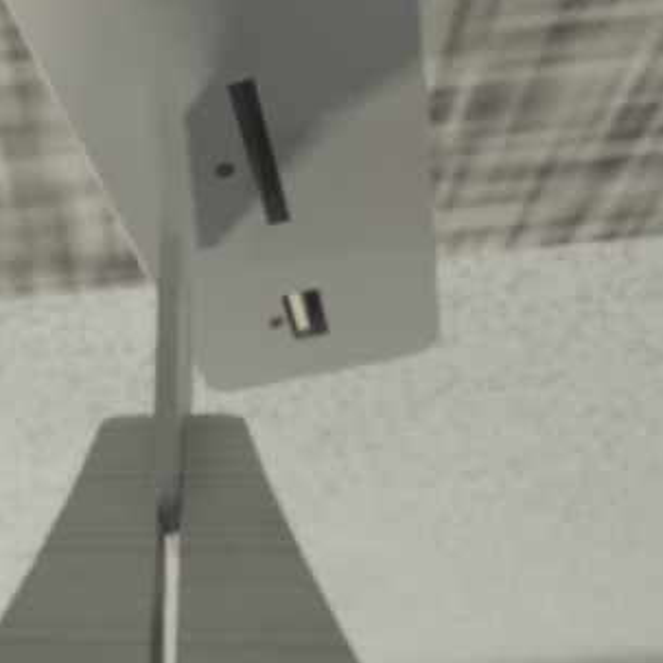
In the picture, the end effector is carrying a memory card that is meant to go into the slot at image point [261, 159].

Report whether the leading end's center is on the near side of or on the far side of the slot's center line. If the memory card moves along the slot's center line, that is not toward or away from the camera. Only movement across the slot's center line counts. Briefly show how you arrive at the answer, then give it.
Leading end at [179, 258], slot at [261, 159]
Gap along the axis ≈ 6.3 mm
Pushed straight in, it lands at [174, 213]
Its miss has a component of 38.9 px to the far side
Scale that way ≈ 5.61 px/mm
Offset = 38.9 / 5.61 = 6.9 mm
Final answer: far side
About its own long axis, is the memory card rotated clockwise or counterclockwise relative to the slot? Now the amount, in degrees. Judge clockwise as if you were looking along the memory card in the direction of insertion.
clockwise, 10°
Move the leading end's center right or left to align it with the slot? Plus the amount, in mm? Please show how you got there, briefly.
Leading end at [179, 258], slot at [261, 159]
Gap along the axis ≈ 6.3 mm
Pushed straight in, it lands at [174, 213]
Its miss has a component of 93.2 px left
Scale that way ≈ 8.98 px/mm
Offset = 93.2 / 8.98 = 10.4 mm
Final answer: right, 10.4 mm
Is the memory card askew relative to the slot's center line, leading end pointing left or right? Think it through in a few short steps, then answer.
Leading end at [179, 258]
30 mm back along its center line: [173, 502]
If it were straight, that would be at [204, 501]
The difference has a component of 30.9 px left
At about 9.63 px/mm, that's 30.9 / 9.63 = 3.2 mm
Its back end leans asin(3.2 / 30) = 6° that way, so its leading end points right
Final answer: right
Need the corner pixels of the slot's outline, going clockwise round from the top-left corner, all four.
[226, 85], [253, 77], [291, 220], [268, 226]
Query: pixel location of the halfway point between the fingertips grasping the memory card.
[175, 429]
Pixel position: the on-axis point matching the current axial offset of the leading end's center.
[268, 206]
